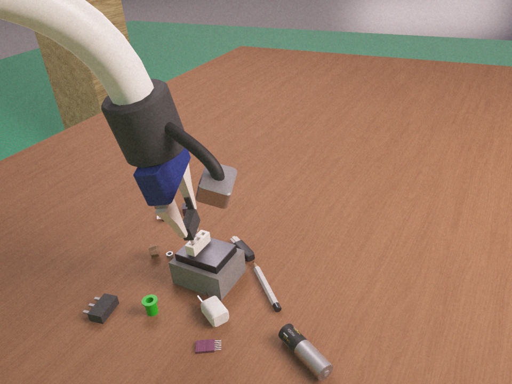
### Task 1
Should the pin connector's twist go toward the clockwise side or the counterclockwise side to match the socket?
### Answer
clockwise
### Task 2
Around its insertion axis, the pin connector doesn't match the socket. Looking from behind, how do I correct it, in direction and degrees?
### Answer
Clockwise by 20°
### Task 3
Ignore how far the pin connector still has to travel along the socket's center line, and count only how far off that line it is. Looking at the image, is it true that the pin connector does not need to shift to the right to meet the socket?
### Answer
No
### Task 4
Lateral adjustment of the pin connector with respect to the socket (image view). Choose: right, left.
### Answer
Right
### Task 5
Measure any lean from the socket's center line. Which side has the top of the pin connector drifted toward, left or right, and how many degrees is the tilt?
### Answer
Left, 10°
